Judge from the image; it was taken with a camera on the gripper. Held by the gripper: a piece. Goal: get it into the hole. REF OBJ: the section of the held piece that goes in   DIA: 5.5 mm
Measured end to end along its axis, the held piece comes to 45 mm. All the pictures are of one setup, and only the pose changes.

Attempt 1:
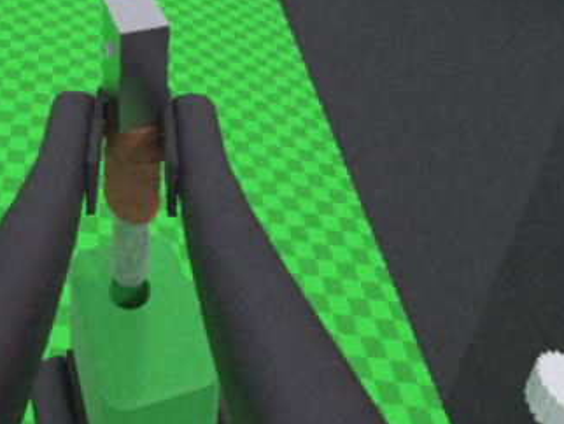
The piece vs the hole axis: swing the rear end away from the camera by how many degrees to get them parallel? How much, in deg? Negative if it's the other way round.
0
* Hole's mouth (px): (129,289)

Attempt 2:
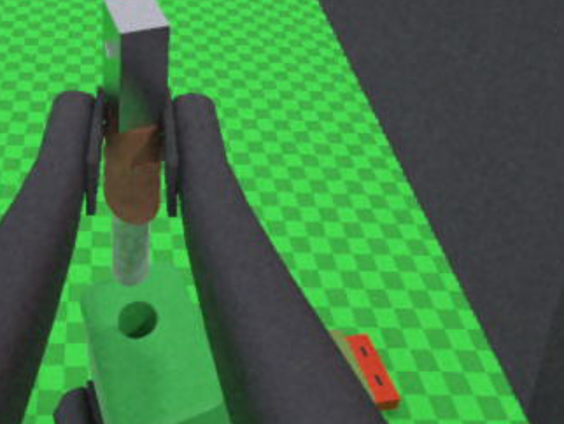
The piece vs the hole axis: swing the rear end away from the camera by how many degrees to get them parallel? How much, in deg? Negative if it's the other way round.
+1
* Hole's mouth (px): (137,318)
